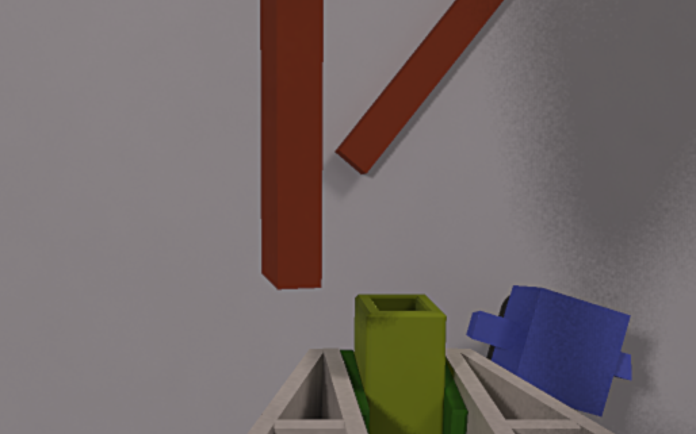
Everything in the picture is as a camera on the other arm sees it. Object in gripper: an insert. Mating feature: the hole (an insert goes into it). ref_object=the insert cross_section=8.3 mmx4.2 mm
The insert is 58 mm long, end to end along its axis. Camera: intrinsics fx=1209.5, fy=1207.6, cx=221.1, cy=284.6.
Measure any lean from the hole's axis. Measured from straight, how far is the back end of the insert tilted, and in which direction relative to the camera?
2°, toward the camera

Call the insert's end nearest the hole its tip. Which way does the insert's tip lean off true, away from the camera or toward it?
Away

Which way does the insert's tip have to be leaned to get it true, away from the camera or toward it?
Toward

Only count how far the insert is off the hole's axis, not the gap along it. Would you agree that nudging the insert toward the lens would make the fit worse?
Yes

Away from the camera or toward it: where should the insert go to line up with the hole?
Away from it

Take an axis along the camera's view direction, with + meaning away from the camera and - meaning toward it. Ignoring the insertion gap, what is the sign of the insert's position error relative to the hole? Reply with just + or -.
-

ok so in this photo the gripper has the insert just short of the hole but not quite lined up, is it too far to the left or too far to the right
too far to the left
